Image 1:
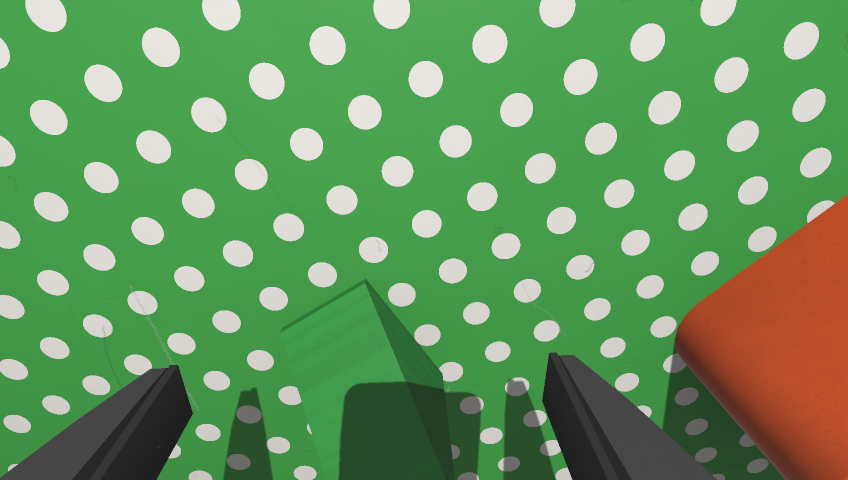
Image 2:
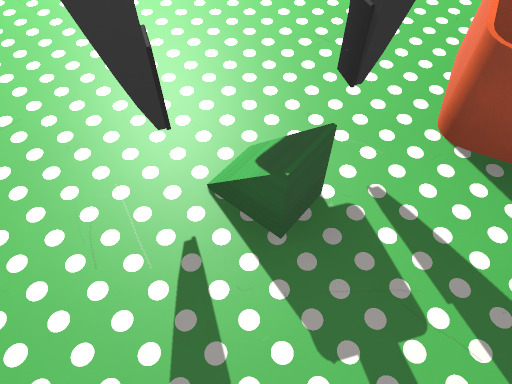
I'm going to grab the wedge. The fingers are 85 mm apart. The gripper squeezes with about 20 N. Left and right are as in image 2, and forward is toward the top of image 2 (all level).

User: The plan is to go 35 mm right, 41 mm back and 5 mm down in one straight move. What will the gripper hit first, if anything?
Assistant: Nothing
